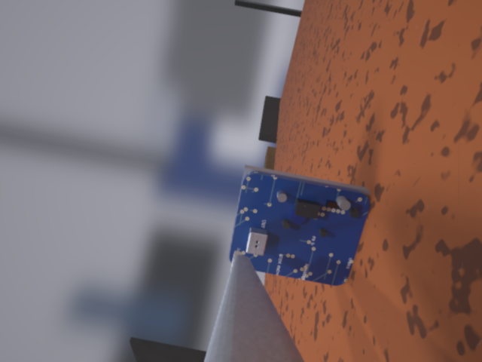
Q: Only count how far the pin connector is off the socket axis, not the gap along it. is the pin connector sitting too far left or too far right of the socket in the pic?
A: too far left

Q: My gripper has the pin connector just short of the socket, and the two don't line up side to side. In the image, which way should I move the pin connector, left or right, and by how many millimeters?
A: Right, 9.0 mm

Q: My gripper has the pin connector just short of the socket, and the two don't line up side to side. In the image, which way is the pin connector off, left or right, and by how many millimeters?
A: Left, 9.0 mm
